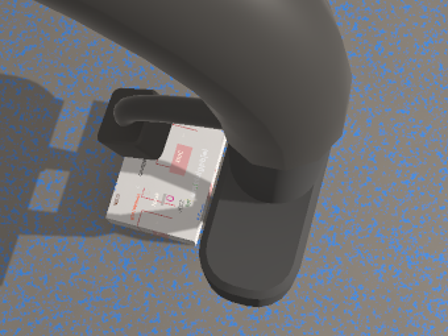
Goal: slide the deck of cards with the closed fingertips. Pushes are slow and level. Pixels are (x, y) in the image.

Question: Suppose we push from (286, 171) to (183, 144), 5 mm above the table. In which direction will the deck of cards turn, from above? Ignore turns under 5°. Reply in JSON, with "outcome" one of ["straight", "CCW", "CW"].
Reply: {"outcome": "CCW"}
